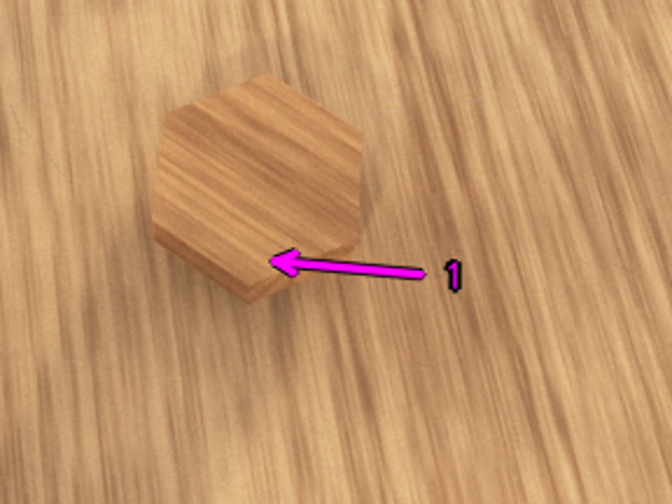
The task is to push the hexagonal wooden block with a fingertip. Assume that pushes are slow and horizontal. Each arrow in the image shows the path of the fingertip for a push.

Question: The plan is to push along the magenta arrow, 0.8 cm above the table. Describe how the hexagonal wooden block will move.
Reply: It slides, and turns clockwise by about 25° (seen from above).
